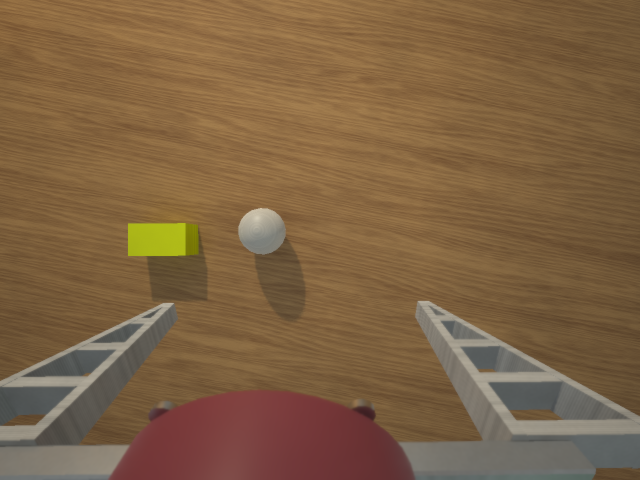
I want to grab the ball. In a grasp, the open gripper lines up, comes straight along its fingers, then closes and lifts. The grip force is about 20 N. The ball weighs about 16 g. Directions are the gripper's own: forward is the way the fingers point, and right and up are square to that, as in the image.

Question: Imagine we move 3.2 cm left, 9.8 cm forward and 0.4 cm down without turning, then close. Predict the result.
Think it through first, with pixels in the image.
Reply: Open fingertips: [204, 241] and [331, 240]
Their height above the table: 1.8 cm
Way in: clear.
The fingers overlap it by 1.6 cm from their tips.
Width at the pads: 3.5 cm
Once gripped, the pads press on it about 20° from head-on.
Weight: about 16 g
Center of mass: [262, 231]
The pads can hold that.
Answer: It's held firmly, and lifts cleanly.

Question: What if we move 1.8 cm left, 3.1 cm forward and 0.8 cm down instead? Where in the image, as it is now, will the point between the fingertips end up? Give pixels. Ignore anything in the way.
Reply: [269, 288]

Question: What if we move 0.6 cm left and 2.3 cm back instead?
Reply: [274, 350]

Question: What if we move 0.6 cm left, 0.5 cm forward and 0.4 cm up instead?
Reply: [283, 296]

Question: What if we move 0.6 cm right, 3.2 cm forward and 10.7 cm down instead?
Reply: [315, 411]

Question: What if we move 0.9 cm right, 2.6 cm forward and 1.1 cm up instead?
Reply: [317, 261]

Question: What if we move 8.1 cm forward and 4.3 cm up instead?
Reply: [304, 183]

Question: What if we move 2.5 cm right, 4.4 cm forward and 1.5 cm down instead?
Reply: [343, 287]
